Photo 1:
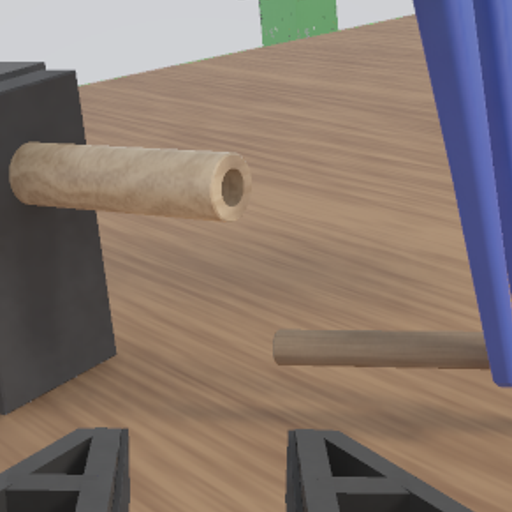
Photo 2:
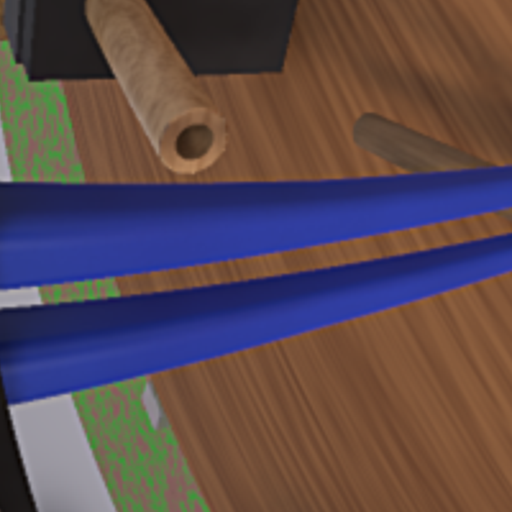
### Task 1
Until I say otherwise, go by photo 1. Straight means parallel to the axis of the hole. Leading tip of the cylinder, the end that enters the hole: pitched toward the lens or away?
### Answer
Toward the lens
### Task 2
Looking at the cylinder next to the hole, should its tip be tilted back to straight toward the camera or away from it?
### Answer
Its tip should be tilted back away from the camera.
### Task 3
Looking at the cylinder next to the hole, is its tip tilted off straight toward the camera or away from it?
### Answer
Its tip is tilted off toward the camera.
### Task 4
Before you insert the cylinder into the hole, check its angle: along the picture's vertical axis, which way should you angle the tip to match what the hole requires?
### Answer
Up
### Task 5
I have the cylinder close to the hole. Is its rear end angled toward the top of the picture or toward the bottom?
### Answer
Top
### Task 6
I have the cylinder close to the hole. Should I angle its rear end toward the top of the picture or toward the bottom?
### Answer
Bottom
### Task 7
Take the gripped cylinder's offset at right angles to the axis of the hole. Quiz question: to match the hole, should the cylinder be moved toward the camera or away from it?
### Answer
Toward it
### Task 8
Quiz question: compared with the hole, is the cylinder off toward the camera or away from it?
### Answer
Away from it
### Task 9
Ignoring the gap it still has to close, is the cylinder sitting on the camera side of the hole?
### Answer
No
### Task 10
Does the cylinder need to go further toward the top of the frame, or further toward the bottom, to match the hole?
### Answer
Further toward the top
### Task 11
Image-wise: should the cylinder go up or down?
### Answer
Up
